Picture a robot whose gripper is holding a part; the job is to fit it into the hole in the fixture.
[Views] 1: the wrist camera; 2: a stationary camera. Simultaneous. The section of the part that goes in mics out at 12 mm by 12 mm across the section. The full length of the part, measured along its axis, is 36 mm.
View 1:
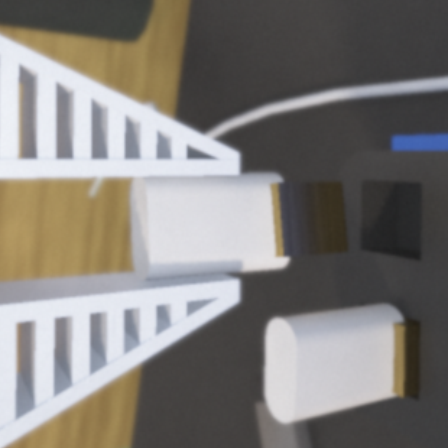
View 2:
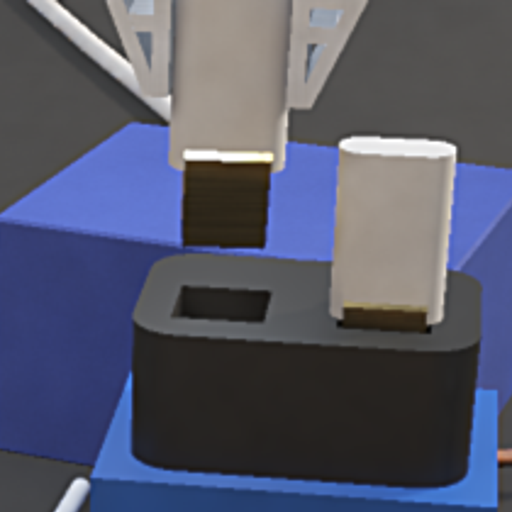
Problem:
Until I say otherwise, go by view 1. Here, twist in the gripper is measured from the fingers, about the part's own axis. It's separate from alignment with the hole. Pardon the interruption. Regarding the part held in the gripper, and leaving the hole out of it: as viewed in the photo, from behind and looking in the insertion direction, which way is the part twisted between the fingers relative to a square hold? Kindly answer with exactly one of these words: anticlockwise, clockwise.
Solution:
anticlockwise
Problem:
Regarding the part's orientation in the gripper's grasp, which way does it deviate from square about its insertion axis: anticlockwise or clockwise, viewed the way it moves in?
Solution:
Anticlockwise
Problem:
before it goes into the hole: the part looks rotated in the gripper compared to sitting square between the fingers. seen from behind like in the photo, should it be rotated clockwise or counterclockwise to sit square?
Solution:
clockwise
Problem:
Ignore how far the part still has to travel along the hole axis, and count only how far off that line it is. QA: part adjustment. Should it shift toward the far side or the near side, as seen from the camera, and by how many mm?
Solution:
Near side, 3.9 mm
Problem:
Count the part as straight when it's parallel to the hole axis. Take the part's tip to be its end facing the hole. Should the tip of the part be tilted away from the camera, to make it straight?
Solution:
Yes
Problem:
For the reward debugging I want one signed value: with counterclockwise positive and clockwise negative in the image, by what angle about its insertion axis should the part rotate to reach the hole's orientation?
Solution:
-8°
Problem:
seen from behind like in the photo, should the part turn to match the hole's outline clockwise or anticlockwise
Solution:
clockwise
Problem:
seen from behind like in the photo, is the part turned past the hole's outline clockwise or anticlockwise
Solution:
anticlockwise
